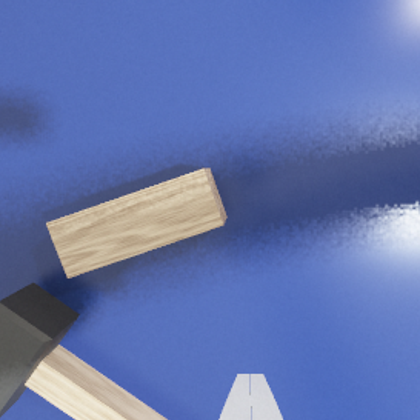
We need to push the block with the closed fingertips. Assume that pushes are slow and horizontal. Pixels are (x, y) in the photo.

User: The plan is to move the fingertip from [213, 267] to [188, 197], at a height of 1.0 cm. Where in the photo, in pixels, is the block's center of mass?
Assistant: [143, 219]

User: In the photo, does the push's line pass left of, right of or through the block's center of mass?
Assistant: Right of it

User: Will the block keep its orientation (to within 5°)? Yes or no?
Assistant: No
